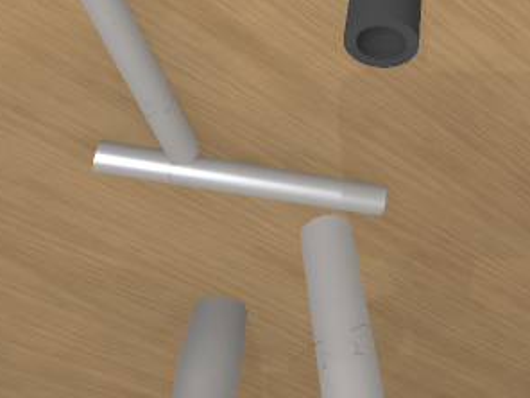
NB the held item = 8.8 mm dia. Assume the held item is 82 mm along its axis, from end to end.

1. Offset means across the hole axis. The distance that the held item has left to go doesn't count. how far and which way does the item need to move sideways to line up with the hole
6 mm right
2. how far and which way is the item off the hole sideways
6 mm left
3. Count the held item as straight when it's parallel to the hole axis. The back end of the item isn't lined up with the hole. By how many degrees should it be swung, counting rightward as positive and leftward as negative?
-14°
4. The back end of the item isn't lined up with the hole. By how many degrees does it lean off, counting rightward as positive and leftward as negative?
+14°
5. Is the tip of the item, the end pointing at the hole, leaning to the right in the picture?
No
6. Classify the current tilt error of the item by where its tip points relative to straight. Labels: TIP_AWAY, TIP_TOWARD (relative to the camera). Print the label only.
TIP_AWAY
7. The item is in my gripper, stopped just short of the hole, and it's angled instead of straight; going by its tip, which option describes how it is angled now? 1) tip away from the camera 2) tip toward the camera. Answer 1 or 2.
1
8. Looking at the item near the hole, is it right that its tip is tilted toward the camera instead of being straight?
No
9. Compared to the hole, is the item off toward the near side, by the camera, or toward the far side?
Toward the far side, 9 mm.
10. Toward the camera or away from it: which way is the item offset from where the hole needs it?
Away
